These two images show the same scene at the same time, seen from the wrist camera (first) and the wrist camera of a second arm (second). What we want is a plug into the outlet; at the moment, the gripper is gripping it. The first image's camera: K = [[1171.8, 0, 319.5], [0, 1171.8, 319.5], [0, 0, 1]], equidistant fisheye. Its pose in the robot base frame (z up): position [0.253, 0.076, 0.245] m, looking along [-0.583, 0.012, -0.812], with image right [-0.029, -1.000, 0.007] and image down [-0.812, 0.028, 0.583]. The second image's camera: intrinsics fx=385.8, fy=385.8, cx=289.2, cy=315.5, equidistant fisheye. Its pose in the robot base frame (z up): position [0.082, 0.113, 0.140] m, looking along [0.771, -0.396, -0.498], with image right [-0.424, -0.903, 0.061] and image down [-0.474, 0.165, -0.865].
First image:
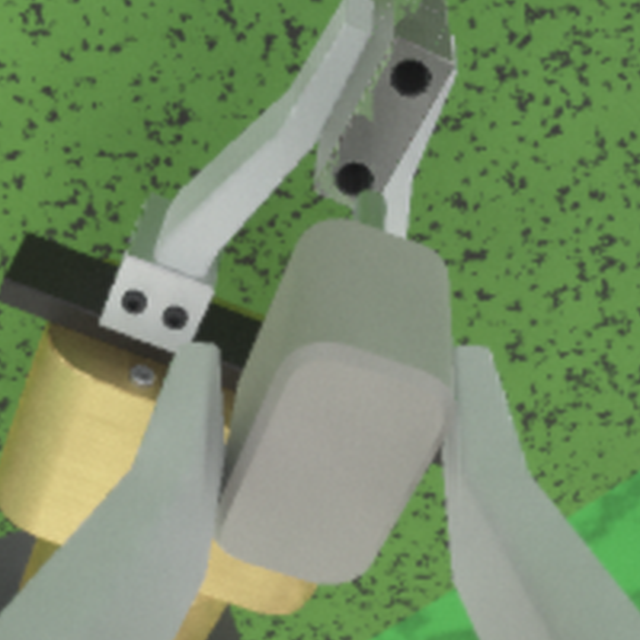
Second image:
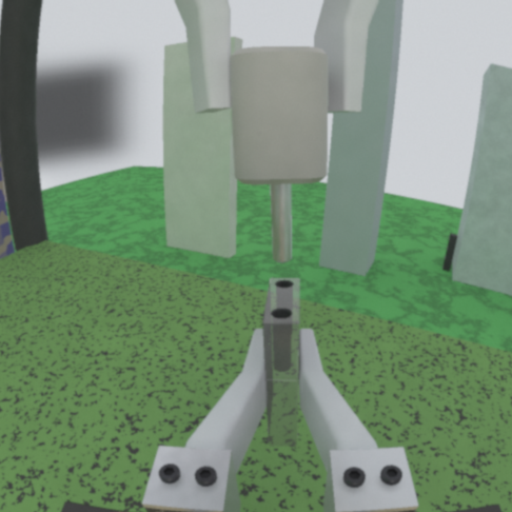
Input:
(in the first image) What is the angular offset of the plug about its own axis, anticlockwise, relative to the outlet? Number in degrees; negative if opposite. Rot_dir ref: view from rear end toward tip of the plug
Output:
5

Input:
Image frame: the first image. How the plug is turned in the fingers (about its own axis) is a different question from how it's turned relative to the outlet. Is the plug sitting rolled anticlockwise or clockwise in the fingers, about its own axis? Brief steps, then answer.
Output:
Across its tip, its midline runs from (331, 253) to (359, 262)
Square in the fingers, that would run from (330, 257) to (360, 258)
So it's rolled about 21° clockwise
Answer: clockwise

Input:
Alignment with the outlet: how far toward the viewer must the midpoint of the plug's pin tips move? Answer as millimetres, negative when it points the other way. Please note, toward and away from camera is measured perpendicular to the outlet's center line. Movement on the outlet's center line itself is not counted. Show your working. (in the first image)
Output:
The first image: tip at (345, 257), outlet at (381, 130)
The second image: tip at (280, 246), outlet at (283, 297)
Let g be the gap along the axis, d the offset away from the first image's camera, and s the offset to the right in the first image
s ≈ -4.5 mm
In the first image it looks 17.9 mm out along the axis: 0.43 g + 0.9 d + 0.03 s = 17.9
In the second image it looks 13.0 mm out along the axis: 0.89 g - 0.43 d + 0.17 s = 13.0
Solving: g = 20.4 mm, d = 10.3 mm
Answer: 10.3

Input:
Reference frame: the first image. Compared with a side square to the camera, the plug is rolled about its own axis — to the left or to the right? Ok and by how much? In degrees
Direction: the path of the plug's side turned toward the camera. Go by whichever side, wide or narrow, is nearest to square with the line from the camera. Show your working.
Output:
Across its tip, its midline runs from (331, 253) to (359, 262)
Square to the camera, that would run from (330, 256) to (360, 259)
So it's rolled about 17° to the right
Answer: right, 17 deg

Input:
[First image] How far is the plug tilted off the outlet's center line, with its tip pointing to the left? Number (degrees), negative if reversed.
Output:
-1
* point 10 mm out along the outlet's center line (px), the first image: (381, 159)
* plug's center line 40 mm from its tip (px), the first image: (329, 444)
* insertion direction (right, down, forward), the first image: [0.05, -0.57, 0.82]
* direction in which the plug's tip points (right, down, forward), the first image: [0.06, -0.56, 0.82]
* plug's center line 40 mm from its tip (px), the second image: (277, 83)
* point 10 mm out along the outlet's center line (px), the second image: (282, 266)
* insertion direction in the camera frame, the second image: [0.00, 0.86, 0.50]
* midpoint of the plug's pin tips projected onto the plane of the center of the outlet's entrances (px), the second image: (281, 316)
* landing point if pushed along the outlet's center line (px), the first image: (349, 188)
